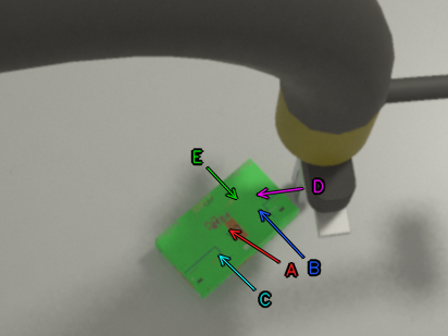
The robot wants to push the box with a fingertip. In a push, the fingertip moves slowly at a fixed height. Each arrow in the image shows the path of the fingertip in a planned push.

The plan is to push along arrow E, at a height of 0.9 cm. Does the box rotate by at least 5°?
Yes
